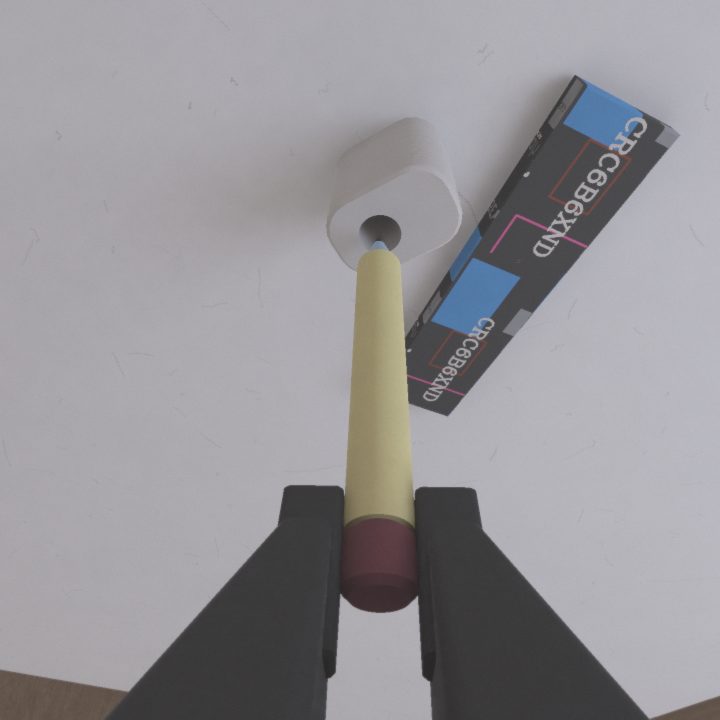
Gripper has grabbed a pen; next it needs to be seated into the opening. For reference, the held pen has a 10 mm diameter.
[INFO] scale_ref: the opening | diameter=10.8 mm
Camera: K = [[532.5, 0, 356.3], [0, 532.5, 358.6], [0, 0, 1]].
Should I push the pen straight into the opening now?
Yes. It's lined up and straight, so guide it straight in.

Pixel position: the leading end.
(378, 239)

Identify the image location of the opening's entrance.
(379, 234)

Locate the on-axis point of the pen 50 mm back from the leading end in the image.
(379, 380)

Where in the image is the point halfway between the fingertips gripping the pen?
(379, 500)

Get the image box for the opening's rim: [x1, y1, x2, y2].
[358, 215, 401, 253]

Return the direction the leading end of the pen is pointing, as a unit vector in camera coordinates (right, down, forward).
[0.03, -0.67, 0.74]

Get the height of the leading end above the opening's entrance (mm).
2.0 mm

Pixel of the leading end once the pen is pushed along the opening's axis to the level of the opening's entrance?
(378, 235)
